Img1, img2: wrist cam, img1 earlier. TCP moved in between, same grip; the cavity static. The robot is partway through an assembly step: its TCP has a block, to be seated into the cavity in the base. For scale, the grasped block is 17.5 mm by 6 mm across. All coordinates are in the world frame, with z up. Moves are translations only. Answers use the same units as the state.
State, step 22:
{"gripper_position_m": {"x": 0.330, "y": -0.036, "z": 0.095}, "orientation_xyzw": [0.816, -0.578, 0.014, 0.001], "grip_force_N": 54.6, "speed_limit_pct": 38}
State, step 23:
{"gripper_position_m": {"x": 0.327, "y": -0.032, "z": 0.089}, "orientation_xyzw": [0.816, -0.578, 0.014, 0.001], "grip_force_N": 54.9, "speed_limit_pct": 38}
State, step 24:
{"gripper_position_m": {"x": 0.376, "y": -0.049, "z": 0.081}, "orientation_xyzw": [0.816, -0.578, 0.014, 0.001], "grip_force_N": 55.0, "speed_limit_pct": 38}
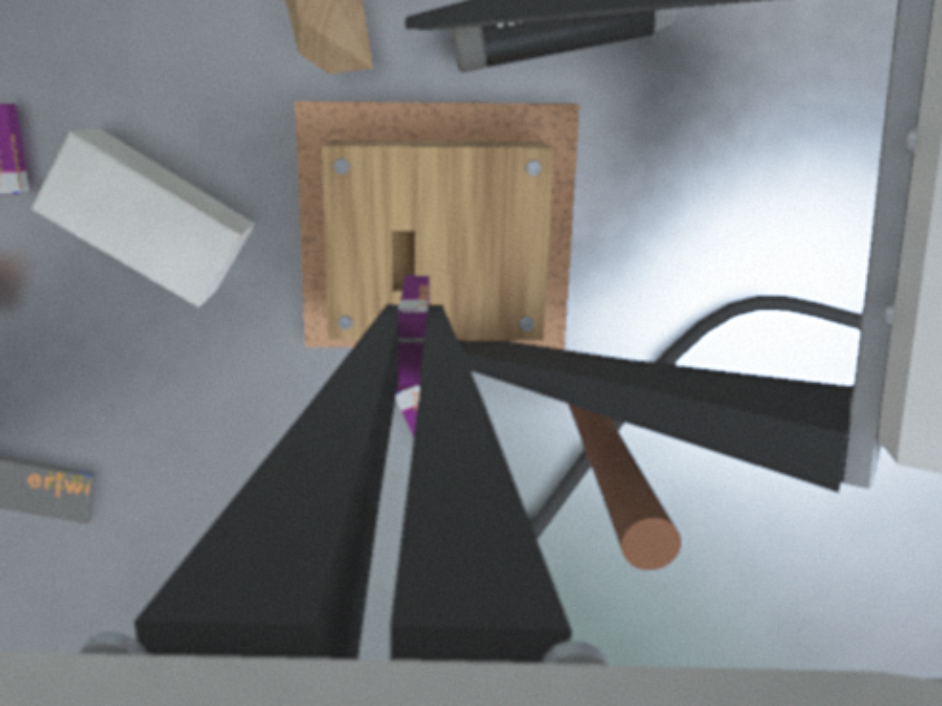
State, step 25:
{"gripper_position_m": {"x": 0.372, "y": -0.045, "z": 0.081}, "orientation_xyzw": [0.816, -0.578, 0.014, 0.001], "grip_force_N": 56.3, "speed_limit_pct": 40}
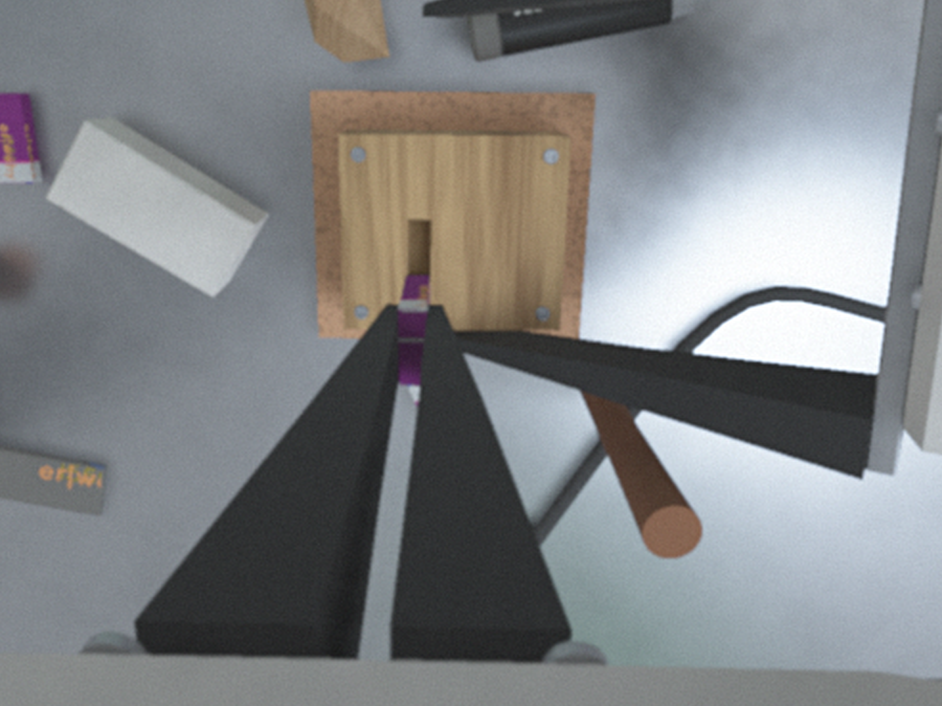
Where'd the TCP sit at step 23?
{"x": 0.327, "y": -0.032, "z": 0.089}
